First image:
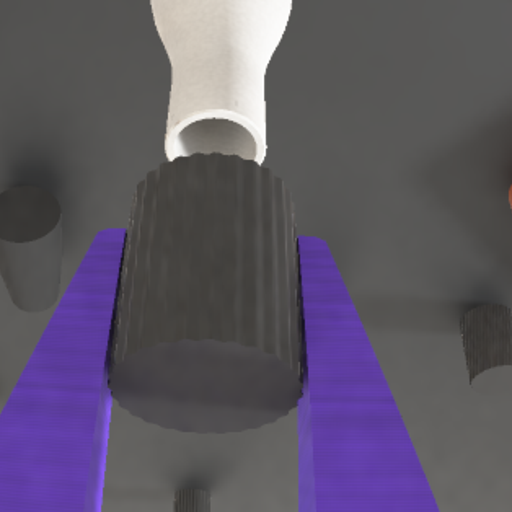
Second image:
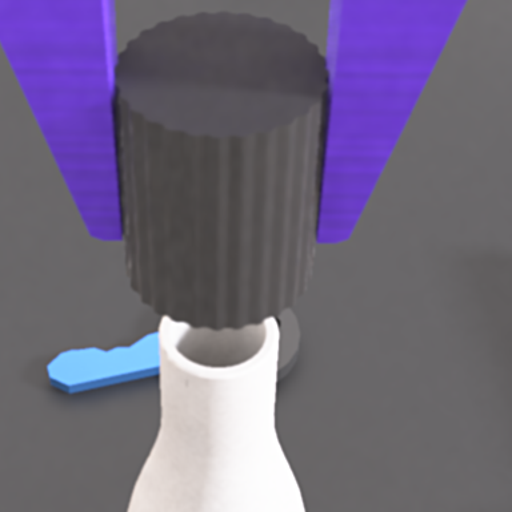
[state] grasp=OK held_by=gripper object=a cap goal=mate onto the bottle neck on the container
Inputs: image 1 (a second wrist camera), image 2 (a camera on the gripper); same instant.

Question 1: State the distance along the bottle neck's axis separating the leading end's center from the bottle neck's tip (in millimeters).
11.7
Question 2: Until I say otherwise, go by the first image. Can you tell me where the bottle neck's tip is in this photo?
(215, 149)
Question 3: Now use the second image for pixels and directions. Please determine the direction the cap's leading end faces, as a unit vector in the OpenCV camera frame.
[0.00, 0.72, 0.69]
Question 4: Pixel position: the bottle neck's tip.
(218, 331)
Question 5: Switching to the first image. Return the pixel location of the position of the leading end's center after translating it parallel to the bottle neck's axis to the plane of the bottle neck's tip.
(215, 150)
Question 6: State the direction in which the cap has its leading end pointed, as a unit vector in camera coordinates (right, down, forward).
[0.04, -0.78, 0.63]
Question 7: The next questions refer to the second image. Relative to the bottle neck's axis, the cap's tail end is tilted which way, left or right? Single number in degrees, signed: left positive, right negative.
0.0
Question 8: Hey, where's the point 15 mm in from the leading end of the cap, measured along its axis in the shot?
(220, 157)
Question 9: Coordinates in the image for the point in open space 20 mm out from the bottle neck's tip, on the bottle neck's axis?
(219, 205)
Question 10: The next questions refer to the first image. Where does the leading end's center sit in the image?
(212, 212)
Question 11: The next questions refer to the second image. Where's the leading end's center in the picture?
(219, 261)
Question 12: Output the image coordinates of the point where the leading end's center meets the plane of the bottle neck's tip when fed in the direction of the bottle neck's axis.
(218, 332)
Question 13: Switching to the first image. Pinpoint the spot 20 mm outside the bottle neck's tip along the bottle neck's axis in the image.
(210, 261)
